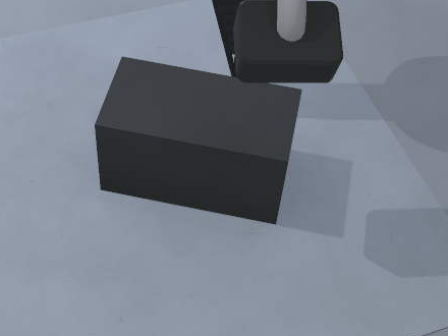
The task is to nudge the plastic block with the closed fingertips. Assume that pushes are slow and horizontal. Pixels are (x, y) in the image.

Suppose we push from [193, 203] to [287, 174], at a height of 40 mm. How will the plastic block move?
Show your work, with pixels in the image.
In the image, it goes mostly right.
The center of mass is at [199, 140]. Projected to the push's height, it's at [199, 132].
The push's line passes below the center of mass.
Pushing right, below the center of mass, turns it counterclockwise.
Answer: It slides, and turns counterclockwise by about 10° (seen from above).
